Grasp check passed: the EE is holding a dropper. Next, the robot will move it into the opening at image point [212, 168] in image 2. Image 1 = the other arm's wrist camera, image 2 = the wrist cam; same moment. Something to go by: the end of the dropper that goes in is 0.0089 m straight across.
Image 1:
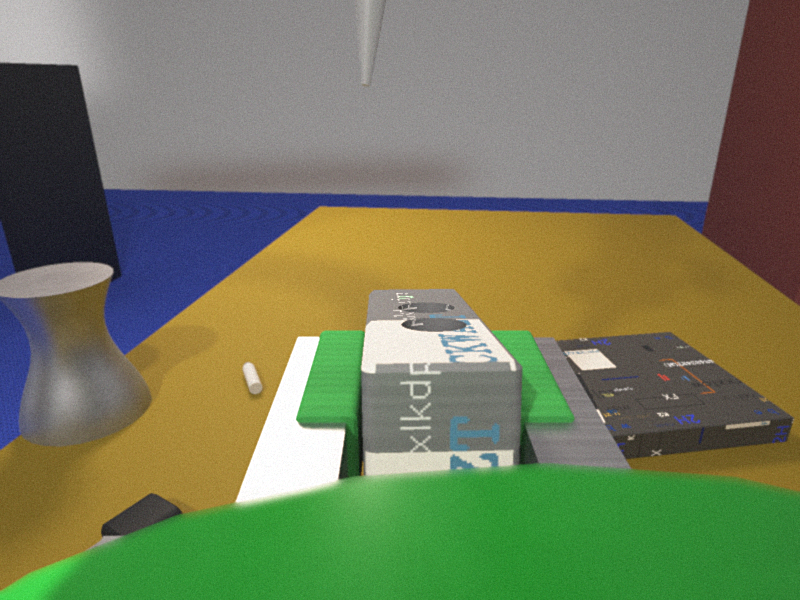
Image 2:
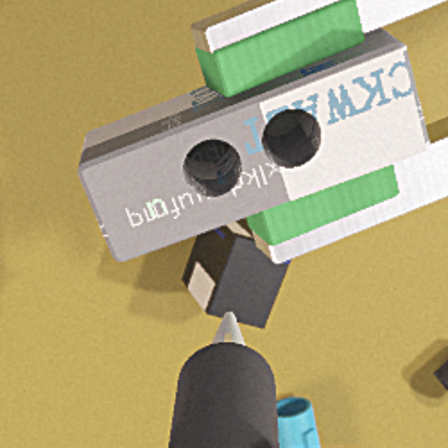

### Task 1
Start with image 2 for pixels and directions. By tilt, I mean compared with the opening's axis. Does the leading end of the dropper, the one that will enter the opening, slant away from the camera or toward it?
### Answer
away
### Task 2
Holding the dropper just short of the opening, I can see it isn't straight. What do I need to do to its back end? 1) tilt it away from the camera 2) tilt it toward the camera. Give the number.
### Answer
1
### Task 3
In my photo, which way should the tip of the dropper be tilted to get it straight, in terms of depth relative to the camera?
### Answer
Toward the camera
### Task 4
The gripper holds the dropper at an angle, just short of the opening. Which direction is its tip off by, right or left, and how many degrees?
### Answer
Right, 4 degrees
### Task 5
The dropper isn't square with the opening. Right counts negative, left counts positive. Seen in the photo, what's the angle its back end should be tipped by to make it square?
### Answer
-4°
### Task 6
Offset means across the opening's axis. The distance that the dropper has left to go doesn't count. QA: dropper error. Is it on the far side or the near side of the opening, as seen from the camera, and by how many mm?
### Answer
Far side, 12 mm
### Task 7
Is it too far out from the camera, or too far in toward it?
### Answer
Too far out from the camera, 12 mm.
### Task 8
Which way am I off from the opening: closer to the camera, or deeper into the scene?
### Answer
Deeper into the scene.
